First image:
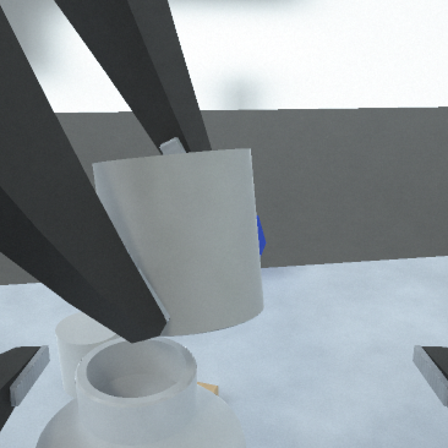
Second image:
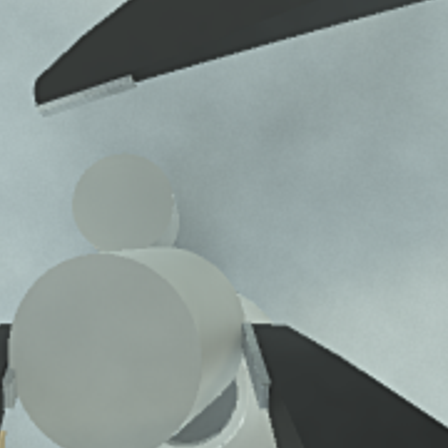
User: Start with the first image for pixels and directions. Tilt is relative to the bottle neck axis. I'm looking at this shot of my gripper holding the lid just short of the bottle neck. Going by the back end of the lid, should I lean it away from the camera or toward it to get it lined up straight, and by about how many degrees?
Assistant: Toward the camera, 16°
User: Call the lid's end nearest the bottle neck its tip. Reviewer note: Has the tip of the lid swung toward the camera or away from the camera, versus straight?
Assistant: The tip has swung 16° toward the camera.
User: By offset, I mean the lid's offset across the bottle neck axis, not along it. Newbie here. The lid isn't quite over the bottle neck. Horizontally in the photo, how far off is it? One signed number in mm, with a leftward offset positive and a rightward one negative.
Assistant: -12 mm
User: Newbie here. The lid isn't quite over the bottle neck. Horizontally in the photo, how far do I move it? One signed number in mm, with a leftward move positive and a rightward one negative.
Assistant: +12 mm
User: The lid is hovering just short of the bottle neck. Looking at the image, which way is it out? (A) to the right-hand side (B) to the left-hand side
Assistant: A
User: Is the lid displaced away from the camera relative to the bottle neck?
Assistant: No
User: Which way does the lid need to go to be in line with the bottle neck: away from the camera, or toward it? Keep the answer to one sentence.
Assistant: It needs to go away from the camera.
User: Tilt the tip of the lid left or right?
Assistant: Left
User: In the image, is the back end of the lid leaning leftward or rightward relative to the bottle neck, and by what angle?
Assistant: Leftward, 4°
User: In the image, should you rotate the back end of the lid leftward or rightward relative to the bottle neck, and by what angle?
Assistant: Rightward, 4°
